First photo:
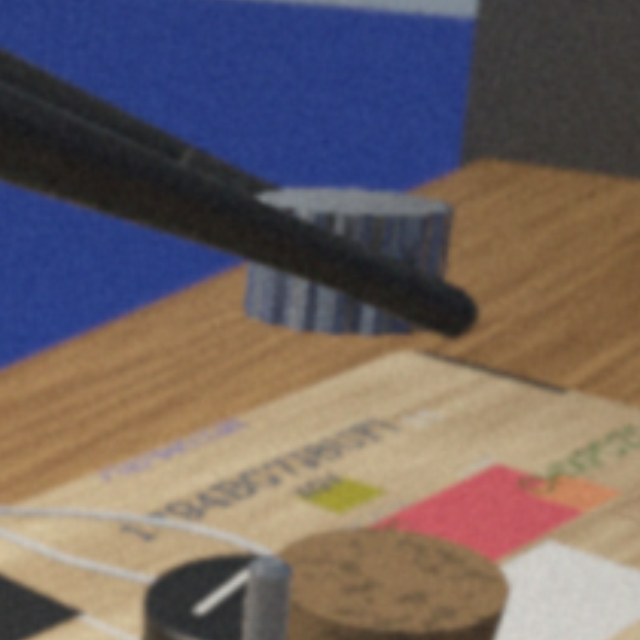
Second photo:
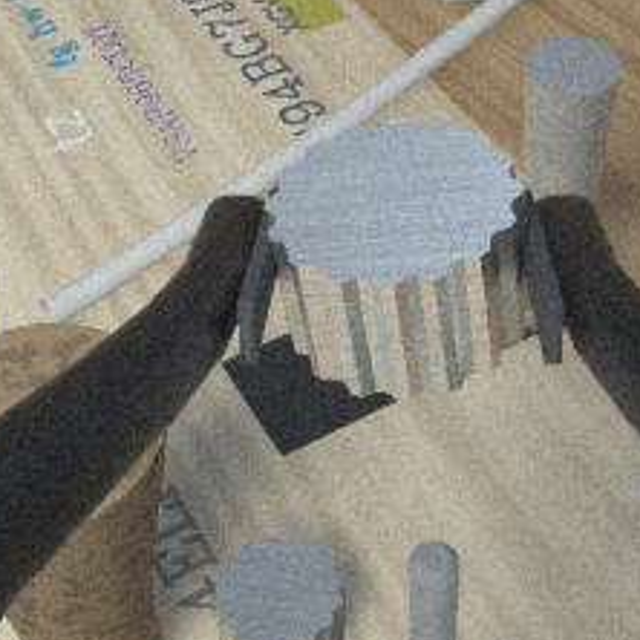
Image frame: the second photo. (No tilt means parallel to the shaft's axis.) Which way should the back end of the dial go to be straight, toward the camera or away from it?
Toward the camera, by 4°.
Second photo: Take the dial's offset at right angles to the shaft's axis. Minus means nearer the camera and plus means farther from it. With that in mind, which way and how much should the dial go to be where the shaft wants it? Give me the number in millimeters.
-7.6 mm
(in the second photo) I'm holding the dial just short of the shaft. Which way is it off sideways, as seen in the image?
Left.
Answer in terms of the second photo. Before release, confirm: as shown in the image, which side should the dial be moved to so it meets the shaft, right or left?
Right
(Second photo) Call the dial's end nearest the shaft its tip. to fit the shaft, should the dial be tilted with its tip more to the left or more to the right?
left
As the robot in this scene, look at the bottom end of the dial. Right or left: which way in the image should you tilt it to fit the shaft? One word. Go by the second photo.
left
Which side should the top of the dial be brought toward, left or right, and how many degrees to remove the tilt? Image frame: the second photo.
Right, 6°
